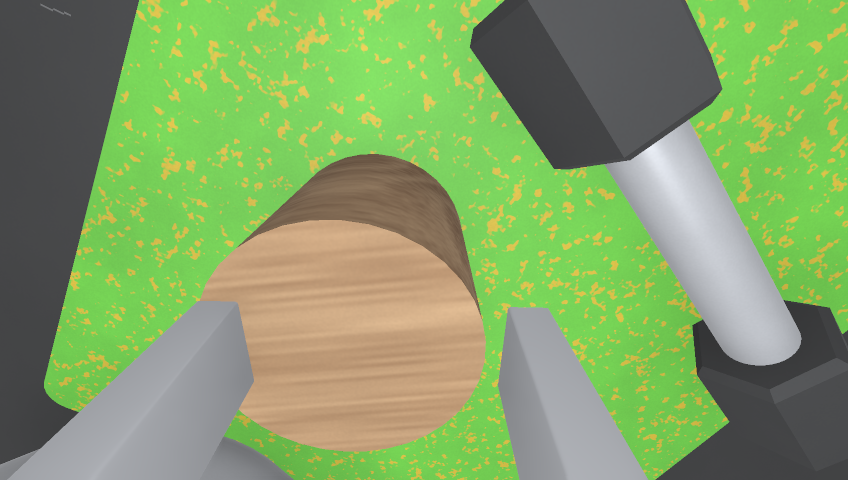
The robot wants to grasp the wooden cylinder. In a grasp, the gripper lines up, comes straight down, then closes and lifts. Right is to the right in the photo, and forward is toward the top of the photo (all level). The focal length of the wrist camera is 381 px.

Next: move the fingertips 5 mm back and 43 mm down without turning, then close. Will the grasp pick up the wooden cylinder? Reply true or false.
false

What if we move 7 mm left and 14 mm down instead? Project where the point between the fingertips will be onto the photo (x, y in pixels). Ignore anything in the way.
(354, 310)

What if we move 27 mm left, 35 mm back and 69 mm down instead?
(336, 305)

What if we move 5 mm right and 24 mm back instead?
(400, 426)
